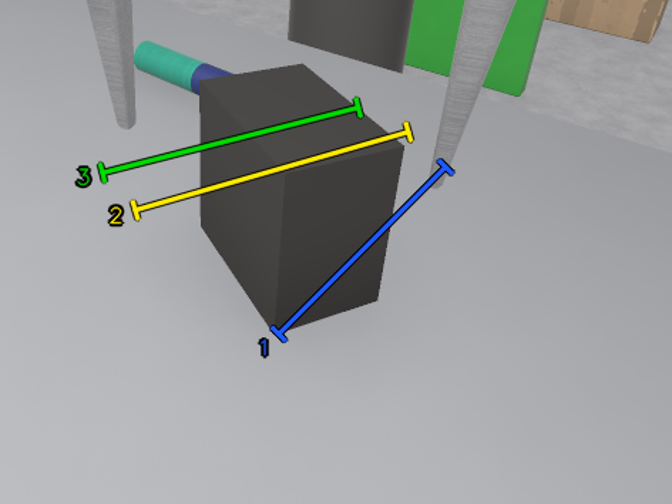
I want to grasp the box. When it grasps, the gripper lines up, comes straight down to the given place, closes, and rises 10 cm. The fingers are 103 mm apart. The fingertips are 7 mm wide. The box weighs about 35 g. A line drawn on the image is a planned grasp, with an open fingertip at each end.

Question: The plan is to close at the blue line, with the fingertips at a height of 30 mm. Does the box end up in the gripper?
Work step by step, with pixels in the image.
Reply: Open fingertips: (278, 334) and (445, 166)
Way in: clear.
The fingers overlap it by 29 mm from their tips.
They meet a corner or a slope.
That's too steep for friction to hold.
Answer: No.
